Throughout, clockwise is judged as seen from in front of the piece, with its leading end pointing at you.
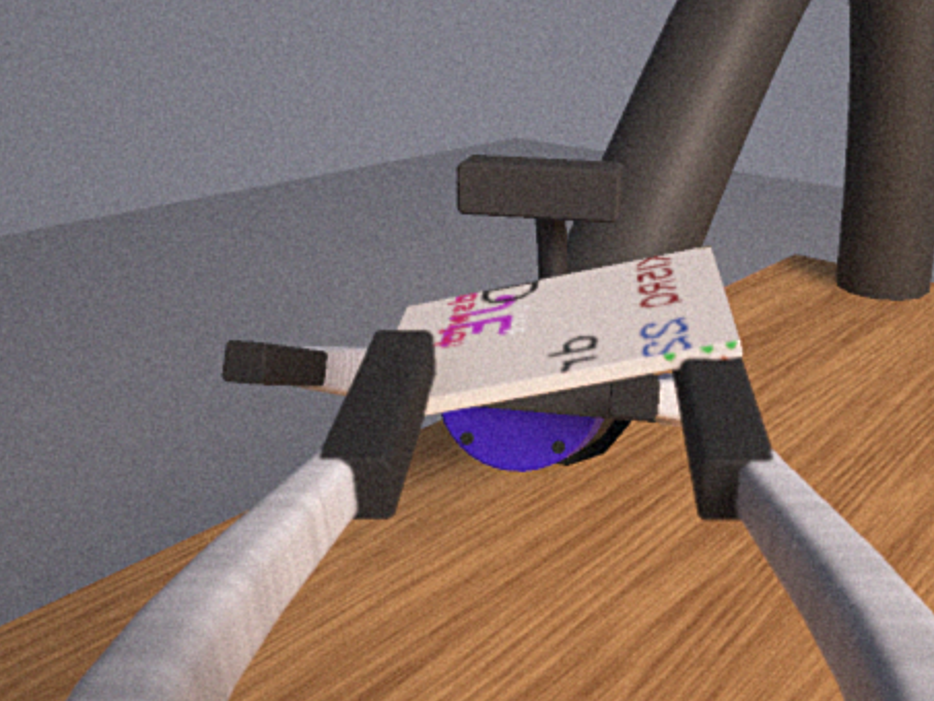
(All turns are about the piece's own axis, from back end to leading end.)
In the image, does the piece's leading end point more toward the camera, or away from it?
Away
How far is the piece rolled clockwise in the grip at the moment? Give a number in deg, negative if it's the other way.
+12.7
